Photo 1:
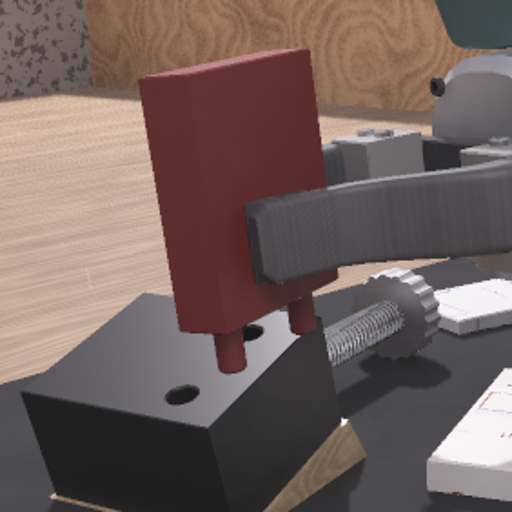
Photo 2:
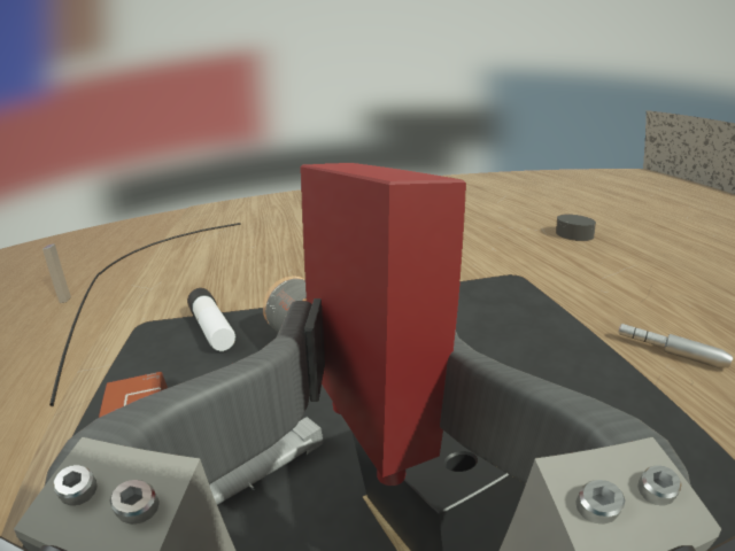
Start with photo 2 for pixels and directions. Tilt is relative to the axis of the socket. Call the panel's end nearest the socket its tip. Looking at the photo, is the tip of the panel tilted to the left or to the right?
To the left.
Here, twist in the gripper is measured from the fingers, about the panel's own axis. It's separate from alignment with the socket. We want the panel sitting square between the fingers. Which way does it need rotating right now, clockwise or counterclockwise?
It needs rotating clockwise, by 25°.
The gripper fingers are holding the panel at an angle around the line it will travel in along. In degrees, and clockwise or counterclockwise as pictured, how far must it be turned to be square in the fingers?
25 degrees, clockwise
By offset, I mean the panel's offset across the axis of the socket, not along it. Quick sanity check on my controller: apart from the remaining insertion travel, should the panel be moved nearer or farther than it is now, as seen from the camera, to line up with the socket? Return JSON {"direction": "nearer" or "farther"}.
{"direction": "farther"}
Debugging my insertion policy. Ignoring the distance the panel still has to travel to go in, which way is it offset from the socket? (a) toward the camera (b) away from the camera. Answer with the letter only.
a
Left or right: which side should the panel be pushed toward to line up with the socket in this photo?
right
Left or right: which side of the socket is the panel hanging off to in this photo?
left
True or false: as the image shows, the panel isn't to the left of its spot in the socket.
False
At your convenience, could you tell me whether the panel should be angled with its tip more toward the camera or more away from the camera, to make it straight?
Toward
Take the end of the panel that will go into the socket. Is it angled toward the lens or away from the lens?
Away from the lens
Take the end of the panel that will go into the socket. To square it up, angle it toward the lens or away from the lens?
Toward the lens
